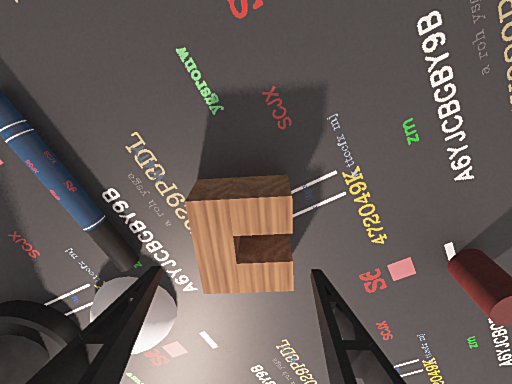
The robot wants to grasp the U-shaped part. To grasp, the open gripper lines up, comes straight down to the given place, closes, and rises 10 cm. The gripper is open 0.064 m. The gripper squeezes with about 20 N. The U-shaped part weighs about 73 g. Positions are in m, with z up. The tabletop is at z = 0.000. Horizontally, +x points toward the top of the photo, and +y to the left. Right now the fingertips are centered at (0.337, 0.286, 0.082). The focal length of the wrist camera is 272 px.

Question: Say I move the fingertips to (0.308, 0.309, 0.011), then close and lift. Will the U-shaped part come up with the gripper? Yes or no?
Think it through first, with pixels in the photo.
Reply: Open fingertips: (169, 232) and (259, 234)
Their height above the table: 0.011 m
Way in: clear.
The fingers overlap it by 0.022 m from their tips.
Width at the pads: 0.025 m
Once gripped, the pads press on it head-on.
Weight: about 73 g
Center of mass: (241, 235), 0.016 m horizontally from the middle of where it's gripped
The pads can hold that.
Answer: Yes

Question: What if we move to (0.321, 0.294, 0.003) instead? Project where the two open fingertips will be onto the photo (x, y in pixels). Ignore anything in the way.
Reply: (190, 211) and (279, 212)
